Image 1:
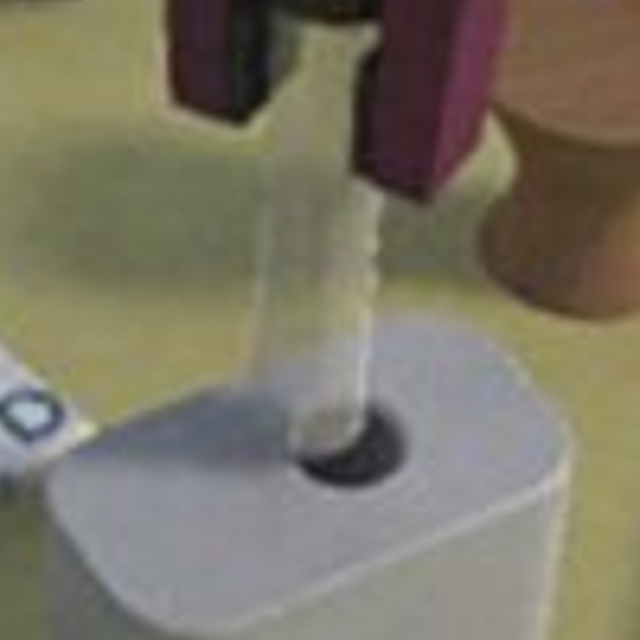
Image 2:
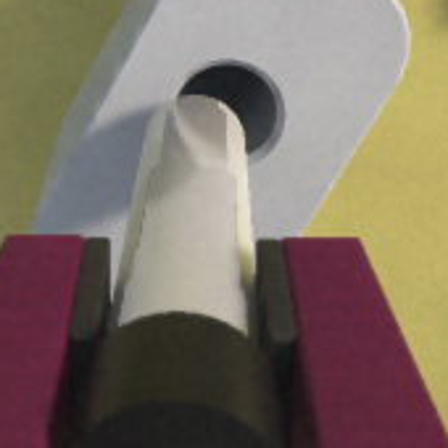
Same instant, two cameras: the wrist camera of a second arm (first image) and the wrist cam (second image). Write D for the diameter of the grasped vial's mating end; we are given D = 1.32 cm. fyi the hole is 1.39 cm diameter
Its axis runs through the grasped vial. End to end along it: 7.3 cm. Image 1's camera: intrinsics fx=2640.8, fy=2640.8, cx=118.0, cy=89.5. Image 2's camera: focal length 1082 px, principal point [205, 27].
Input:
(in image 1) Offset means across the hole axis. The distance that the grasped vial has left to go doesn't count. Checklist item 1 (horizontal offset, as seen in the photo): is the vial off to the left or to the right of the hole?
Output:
Left
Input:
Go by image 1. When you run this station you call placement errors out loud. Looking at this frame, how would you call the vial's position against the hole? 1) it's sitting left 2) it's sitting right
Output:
1
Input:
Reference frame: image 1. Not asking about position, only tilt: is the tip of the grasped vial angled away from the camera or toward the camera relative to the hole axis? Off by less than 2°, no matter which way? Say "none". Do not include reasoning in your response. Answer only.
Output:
Toward
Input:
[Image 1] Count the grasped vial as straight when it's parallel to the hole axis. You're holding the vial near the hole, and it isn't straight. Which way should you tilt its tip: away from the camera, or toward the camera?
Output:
away
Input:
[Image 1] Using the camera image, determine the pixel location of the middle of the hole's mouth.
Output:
[344, 439]
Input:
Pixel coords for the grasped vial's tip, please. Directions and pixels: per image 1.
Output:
[305, 423]
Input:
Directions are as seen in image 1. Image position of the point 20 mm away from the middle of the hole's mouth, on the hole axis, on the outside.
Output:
[353, 317]
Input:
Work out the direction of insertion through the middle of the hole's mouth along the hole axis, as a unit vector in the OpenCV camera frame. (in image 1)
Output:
[0.00, 0.78, 0.62]
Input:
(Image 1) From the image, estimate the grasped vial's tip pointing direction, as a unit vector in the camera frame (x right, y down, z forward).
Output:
[-0.01, 0.82, 0.57]
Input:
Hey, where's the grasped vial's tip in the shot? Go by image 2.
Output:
[194, 140]
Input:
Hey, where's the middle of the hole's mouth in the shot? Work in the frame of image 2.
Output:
[225, 115]
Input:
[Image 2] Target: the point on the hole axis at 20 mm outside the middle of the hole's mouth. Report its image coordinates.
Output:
[231, 180]
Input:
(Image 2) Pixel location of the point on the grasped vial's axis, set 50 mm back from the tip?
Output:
[182, 331]
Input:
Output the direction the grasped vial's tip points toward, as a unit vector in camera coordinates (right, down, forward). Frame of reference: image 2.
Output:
[0.01, -0.23, 0.97]
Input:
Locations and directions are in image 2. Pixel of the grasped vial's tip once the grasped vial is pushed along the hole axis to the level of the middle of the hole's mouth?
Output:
[194, 132]
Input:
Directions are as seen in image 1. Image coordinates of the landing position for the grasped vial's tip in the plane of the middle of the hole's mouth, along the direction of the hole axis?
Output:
[304, 438]
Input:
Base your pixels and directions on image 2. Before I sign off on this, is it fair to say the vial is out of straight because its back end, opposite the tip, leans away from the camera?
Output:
No
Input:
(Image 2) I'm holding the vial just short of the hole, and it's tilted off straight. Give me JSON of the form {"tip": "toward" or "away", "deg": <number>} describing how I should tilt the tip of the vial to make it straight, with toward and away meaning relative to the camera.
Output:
{"tip": "toward", "deg": 4}
